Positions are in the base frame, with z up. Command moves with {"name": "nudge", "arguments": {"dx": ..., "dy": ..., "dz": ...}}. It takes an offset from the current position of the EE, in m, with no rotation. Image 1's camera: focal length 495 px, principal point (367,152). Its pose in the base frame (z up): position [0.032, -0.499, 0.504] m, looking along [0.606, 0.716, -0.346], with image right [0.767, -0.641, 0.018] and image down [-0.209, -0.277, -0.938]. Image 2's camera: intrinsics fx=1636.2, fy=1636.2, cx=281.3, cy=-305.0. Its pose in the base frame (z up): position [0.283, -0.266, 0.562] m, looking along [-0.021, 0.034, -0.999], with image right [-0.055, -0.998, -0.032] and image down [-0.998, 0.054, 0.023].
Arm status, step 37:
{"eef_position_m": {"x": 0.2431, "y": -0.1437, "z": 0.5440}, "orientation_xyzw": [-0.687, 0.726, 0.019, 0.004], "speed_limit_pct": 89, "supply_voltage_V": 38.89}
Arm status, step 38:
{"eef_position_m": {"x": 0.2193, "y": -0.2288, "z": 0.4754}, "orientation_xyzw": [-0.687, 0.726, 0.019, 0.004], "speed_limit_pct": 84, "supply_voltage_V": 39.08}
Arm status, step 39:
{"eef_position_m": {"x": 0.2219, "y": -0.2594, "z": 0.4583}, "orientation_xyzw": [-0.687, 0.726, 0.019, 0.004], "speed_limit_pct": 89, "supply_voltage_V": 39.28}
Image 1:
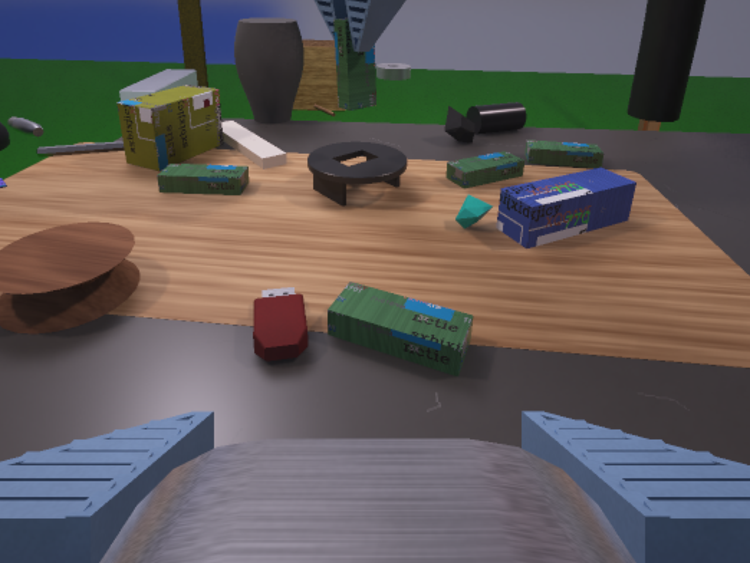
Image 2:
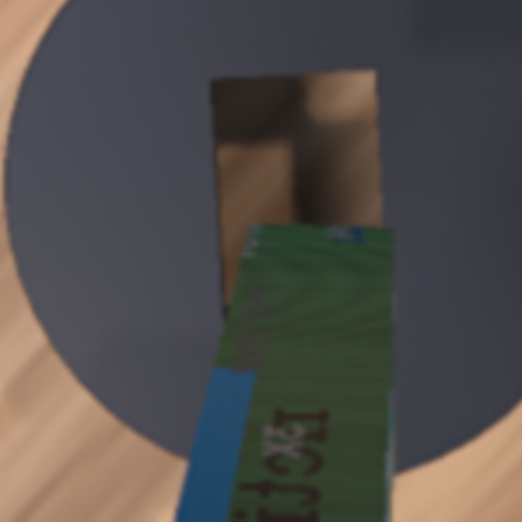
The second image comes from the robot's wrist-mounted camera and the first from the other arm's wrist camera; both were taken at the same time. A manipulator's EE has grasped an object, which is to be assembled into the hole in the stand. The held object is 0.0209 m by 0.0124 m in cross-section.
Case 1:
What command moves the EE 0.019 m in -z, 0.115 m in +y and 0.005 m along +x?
{"name": "nudge", "arguments": {"dx": 0.0050, "dy": 0.1150, "dz": -0.0190}}

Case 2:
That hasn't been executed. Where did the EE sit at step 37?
{"x": 0.2431, "y": -0.1437, "z": 0.5440}

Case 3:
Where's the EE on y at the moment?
-0.2594 m
